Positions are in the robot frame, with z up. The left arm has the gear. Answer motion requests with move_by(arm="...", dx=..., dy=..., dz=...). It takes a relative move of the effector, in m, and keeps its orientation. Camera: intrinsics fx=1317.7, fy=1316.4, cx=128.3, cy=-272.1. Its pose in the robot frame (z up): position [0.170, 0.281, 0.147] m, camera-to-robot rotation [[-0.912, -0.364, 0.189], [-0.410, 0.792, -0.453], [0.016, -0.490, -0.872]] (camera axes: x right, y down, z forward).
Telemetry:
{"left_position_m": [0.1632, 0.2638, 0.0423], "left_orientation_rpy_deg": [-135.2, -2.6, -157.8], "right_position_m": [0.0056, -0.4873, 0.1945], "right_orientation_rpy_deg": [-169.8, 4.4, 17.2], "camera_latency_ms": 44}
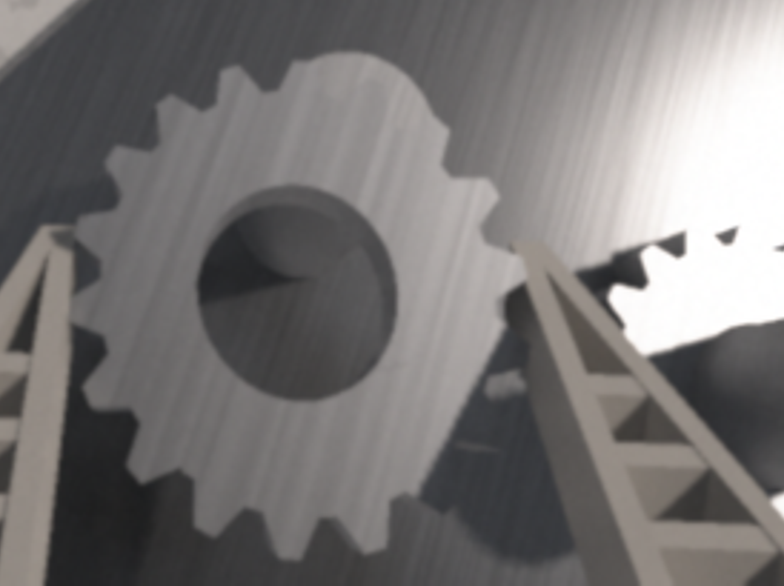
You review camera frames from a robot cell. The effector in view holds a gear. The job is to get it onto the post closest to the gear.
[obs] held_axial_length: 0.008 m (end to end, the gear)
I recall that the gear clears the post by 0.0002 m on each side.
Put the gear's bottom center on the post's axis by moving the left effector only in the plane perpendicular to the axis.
move_by(arm="left", dx=-0.0006, dy=-0.0142, dz=0.0000)
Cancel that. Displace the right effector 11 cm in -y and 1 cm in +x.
move_by(arm="right", dx=0.0100, dy=-0.1100, dz=0.0000)
